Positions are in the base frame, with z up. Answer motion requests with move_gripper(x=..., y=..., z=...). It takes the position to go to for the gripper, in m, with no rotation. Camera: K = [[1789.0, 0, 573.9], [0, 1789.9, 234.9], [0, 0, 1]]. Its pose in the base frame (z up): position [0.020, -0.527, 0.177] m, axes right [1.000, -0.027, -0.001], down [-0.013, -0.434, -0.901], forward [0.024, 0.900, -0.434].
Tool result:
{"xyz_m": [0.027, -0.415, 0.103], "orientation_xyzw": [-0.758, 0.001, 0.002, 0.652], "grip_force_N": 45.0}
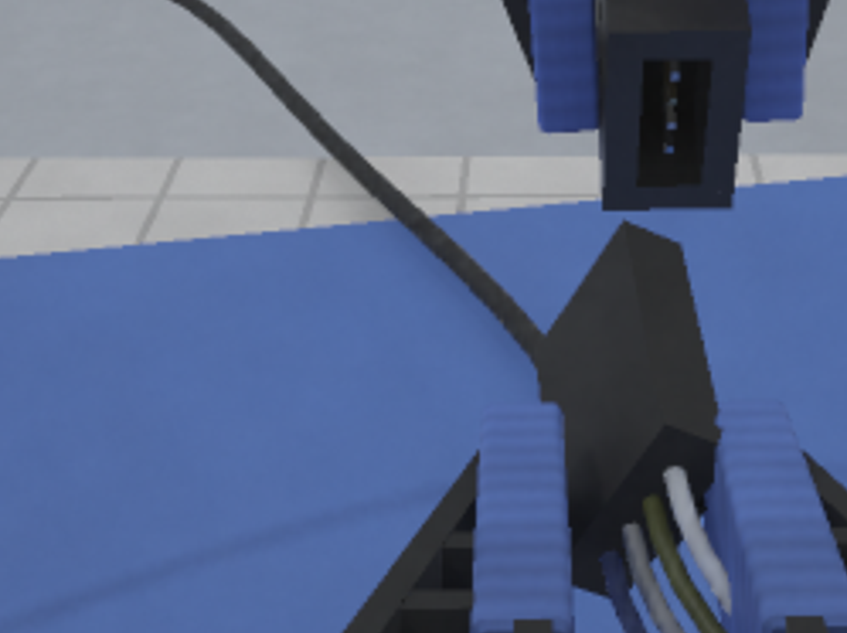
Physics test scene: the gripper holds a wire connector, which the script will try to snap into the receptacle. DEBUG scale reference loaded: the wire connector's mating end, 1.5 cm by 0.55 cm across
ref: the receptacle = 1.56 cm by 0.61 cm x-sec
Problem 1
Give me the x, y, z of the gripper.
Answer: [0.027, -0.415, 0.103]
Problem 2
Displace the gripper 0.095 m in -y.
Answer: move_gripper(x=0.027, y=-0.510, z=0.103)
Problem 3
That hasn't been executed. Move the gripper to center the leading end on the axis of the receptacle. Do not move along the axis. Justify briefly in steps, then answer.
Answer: Now at [0.027, -0.415, 0.103]
Move by [0.007, 0.000, 0.001]
x: 0.027 + 0.007 = 0.034
y: -0.415 + 0.000 = -0.415
z: 0.103 + 0.001 = 0.104
Answer: move_gripper(x=0.034, y=-0.415, z=0.104)
